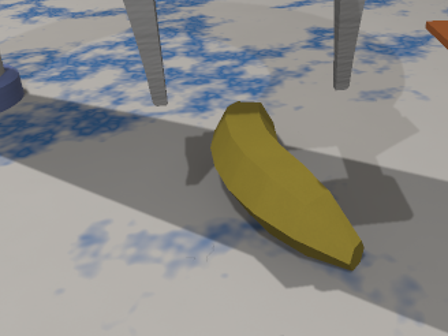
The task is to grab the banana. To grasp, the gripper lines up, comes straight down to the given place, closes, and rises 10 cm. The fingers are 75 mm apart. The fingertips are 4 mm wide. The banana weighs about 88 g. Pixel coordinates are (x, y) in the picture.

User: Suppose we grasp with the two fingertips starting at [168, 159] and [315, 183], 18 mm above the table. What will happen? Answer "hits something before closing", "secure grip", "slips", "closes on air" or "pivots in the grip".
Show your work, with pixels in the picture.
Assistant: Way in: a finger hits the banana at [315, 182].
Answer: hits something before closing
